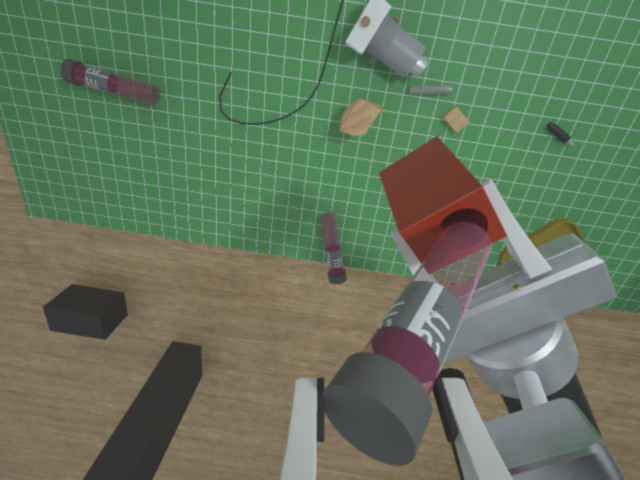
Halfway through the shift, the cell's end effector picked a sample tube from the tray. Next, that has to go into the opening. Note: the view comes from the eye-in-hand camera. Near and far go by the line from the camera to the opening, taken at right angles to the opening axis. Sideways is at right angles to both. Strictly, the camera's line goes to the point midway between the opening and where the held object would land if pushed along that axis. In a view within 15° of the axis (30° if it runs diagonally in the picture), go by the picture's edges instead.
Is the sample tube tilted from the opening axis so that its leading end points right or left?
right
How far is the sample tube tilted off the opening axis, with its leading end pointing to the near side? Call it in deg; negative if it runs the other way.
-22
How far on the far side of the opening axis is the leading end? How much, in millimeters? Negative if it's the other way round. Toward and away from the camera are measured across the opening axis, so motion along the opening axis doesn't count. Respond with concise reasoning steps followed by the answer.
Leading end at [465, 242], opening at [462, 230]
Gap along the axis ≈ 11.9 mm
Pushed straight in, it lands at [457, 230]
Its miss has a component of 2.2 px to the near side
Scale that way ≈ 1.52 px/mm
Offset = 2.2 / 1.52 = 1.4 mm
Answer: -1.4
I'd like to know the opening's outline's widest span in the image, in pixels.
53 px
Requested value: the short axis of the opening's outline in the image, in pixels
39 px
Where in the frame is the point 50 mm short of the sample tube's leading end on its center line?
[433, 300]
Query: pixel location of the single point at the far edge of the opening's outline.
[472, 246]
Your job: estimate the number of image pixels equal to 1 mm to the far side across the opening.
1.5
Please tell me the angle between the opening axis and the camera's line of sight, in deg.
38°
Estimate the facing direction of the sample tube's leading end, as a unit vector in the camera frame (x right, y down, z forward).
[0.55, -0.45, 0.70]
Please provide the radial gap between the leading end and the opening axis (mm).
2.4 mm
